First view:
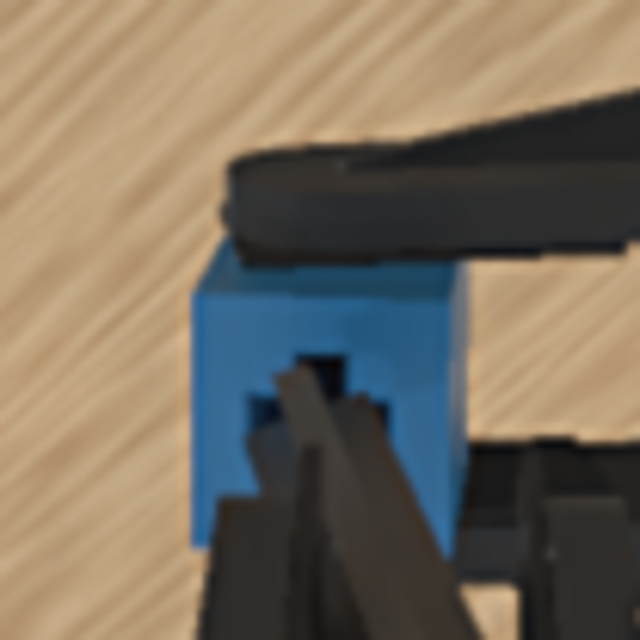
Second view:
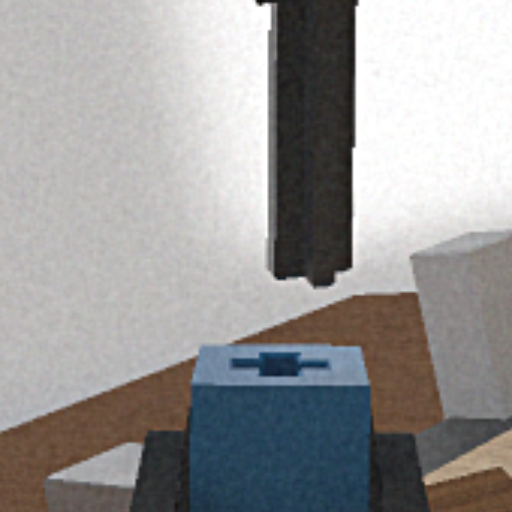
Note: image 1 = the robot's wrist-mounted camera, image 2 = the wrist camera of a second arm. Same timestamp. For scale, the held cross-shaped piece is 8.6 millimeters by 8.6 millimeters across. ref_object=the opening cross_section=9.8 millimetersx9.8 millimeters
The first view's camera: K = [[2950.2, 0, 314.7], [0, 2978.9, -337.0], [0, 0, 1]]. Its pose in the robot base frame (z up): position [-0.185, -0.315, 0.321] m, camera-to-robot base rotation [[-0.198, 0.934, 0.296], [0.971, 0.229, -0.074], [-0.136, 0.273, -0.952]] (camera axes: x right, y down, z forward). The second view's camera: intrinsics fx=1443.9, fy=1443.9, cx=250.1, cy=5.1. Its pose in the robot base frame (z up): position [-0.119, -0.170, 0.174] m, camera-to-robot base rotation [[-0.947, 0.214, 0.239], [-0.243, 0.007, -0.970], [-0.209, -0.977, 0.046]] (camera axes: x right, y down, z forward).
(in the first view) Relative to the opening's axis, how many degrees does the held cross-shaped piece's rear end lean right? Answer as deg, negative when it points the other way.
13

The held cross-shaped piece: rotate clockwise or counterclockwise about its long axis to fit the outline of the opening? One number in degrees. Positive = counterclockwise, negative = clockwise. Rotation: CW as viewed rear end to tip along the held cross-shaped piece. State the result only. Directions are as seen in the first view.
-18

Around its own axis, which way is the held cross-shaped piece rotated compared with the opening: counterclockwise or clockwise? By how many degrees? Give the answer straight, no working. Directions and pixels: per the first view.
counterclockwise, 18°

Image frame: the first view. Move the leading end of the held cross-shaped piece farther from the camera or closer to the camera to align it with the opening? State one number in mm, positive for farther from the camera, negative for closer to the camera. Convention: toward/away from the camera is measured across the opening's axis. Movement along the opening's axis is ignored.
3

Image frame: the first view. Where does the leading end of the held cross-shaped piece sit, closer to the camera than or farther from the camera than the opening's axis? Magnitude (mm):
closer, 3 mm

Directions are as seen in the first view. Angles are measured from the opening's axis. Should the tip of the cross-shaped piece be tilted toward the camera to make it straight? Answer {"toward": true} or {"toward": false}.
{"toward": true}

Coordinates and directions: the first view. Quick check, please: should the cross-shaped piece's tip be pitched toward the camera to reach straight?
Yes
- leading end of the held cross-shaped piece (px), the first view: [309, 427]
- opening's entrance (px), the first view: [320, 427]
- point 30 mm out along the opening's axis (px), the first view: [265, 591]
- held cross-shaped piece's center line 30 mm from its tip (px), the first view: [376, 599]
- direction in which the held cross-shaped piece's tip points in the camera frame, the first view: [-0.13, -0.06, 0.99]
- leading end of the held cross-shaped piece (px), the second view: [309, 273]
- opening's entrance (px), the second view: [280, 364]
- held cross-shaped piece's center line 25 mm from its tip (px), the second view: [312, 43]
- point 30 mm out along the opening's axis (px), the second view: [281, 79]
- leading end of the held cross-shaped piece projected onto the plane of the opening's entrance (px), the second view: [309, 364]
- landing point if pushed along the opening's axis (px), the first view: [324, 382]

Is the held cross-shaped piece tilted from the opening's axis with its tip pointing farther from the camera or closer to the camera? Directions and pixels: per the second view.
farther

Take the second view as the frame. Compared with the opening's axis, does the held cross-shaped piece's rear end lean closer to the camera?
yes
